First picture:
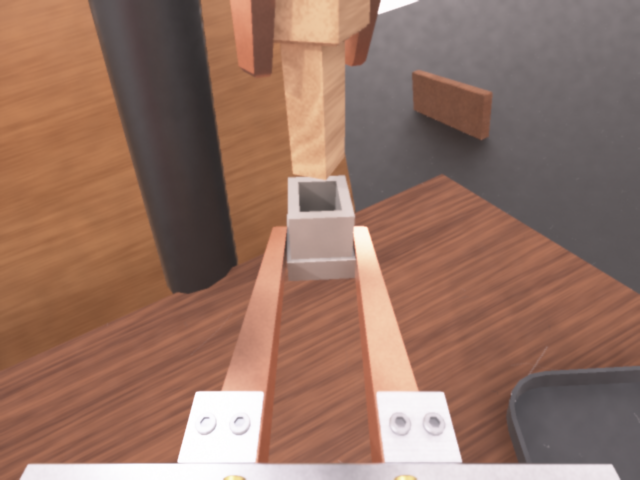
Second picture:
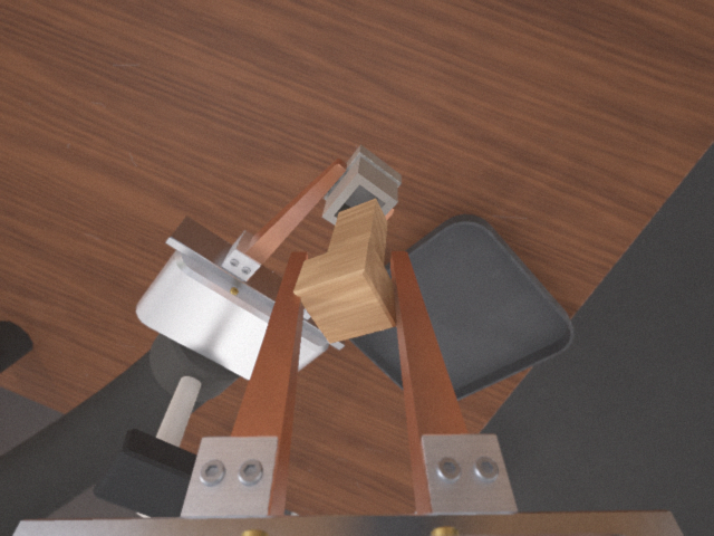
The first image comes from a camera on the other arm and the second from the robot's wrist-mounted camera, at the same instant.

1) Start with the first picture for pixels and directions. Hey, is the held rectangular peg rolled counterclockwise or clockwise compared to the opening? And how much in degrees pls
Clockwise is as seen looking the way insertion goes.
27.4° clockwise
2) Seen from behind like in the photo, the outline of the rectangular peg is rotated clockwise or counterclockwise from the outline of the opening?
clockwise
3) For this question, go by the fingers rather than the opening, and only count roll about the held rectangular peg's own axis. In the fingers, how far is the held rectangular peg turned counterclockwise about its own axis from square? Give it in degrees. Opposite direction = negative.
26.3
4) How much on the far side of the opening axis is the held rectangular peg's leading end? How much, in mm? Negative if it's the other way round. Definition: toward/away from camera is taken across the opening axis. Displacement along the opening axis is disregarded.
3
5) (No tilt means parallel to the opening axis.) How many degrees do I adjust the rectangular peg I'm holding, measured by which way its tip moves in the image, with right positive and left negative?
-2.2°
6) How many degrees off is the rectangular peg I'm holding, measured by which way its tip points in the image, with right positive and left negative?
2.2°
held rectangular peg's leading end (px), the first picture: (319, 164)
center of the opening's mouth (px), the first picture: (318, 195)
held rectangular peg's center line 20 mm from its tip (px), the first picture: (317, 112)
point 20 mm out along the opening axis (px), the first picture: (318, 147)
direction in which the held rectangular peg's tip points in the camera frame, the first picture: [0.04, 0.76, 0.65]
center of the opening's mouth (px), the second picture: (359, 209)
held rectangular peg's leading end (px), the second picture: (363, 217)
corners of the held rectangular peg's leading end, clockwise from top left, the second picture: (338, 212), (376, 198), (387, 222), (351, 235)
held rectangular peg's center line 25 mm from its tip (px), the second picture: (357, 247)
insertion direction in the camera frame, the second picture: [0.06, -0.60, 0.79]
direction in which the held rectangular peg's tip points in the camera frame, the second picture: [0.11, -0.59, 0.80]
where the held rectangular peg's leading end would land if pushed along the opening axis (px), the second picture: (364, 205)
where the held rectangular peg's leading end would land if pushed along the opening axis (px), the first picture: (319, 190)
